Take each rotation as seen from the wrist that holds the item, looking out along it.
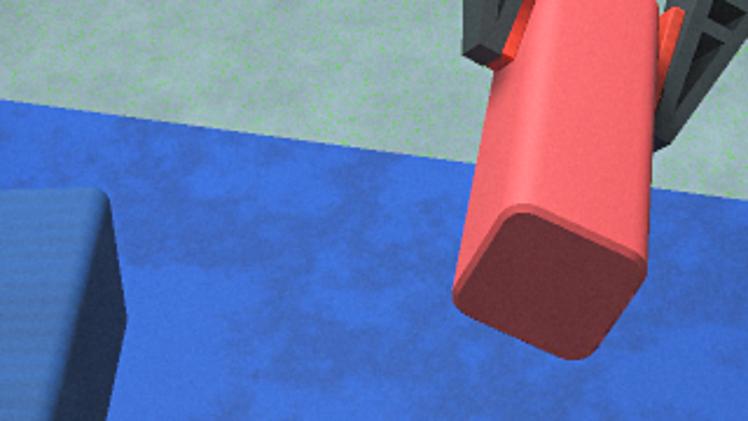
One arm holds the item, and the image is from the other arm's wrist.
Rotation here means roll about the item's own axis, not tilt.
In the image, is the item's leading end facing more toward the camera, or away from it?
Toward
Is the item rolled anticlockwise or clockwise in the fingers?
Clockwise
